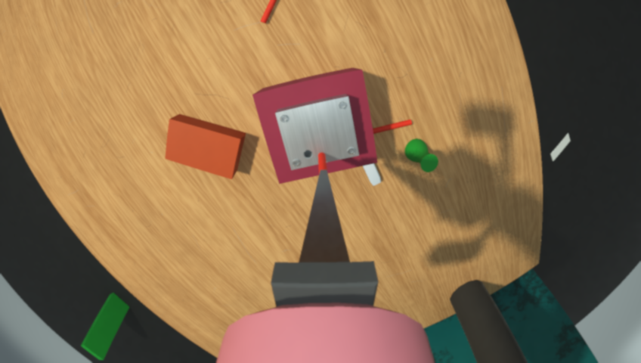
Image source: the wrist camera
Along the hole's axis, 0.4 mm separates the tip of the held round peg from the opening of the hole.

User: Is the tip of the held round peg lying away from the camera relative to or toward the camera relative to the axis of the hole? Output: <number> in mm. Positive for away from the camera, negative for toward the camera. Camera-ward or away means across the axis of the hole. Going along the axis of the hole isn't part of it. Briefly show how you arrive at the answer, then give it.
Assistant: Leading end at (321, 155), hole at (308, 154)
Gap along the axis ≈ 0.4 mm
Pushed straight in, it lands at (321, 155)
Its miss has a component of 1.9 px away from the camera
Scale that way ≈ 1.2 px/mm
Offset = 1.9 / 1.2 = 1.6 mm
=> 1.6
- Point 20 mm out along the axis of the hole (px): (307, 164)
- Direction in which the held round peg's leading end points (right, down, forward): [-0.04, -0.50, 0.86]
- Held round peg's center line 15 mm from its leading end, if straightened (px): (322, 163)
